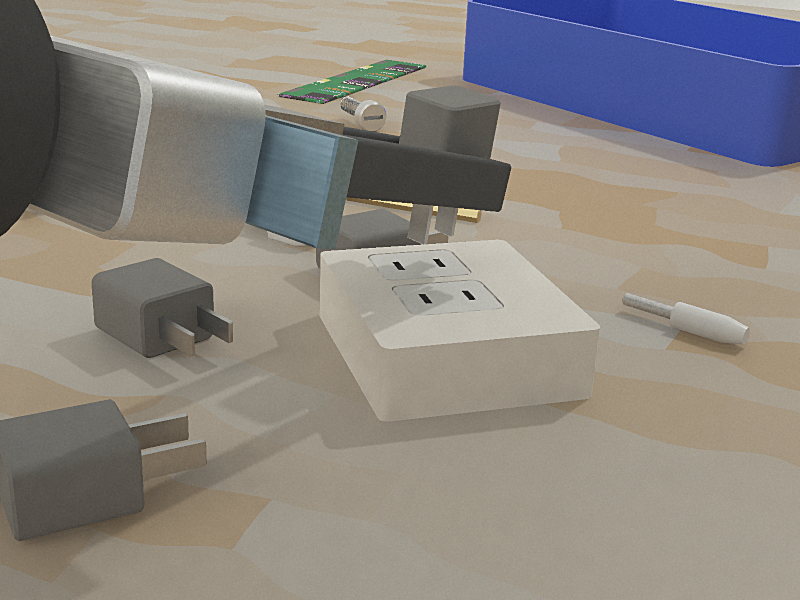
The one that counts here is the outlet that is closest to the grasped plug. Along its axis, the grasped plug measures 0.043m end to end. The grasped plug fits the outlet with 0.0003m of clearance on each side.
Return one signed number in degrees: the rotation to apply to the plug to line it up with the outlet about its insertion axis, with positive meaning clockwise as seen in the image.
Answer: 33

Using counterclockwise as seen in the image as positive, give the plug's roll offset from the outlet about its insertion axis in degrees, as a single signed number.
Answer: 33

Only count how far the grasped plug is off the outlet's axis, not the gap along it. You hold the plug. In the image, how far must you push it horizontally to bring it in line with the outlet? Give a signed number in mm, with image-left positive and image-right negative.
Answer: +3 mm

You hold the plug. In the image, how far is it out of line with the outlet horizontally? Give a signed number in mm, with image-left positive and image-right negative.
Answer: -3 mm

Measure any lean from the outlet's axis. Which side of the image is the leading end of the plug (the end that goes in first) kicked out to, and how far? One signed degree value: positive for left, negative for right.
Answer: 6°

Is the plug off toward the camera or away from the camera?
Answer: away from the camera

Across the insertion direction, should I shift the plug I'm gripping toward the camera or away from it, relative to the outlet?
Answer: I should shift it toward the camera.

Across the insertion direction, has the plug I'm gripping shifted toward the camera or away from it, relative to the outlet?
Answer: It has shifted away from the camera.
